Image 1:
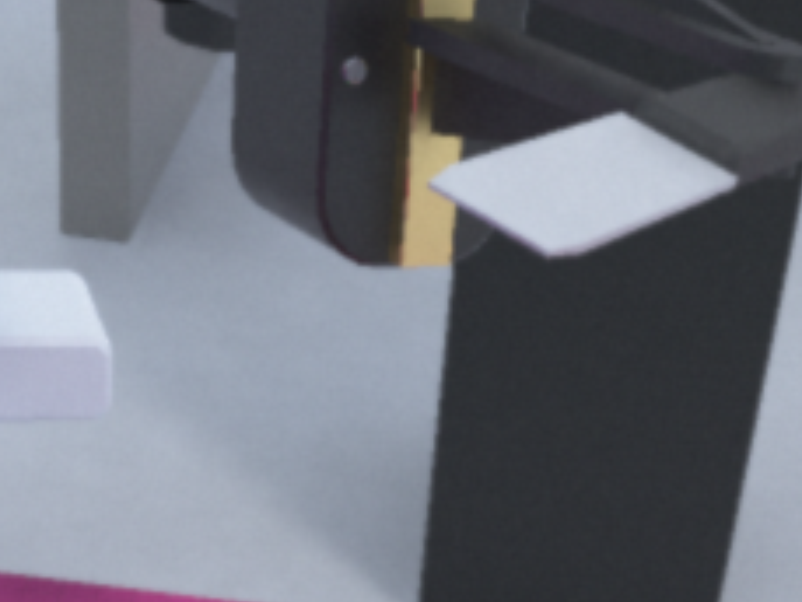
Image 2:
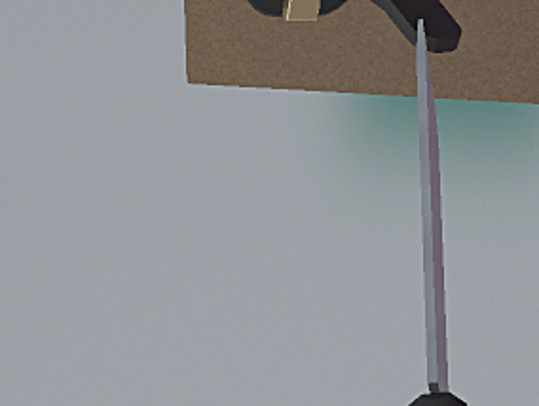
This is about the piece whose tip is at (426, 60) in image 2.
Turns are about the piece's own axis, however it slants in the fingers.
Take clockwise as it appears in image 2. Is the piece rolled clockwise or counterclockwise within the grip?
counterclockwise

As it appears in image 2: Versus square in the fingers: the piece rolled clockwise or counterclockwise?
counterclockwise

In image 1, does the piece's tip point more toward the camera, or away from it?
toward
